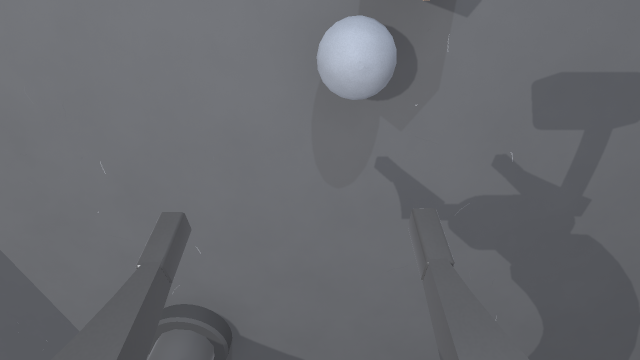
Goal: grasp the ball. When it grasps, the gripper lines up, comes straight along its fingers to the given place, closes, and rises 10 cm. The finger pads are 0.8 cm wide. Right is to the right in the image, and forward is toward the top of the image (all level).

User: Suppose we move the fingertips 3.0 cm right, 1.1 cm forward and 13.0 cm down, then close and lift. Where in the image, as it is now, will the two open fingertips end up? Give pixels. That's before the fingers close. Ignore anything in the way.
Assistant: (298, 101) and (412, 98)

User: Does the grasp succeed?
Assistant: No
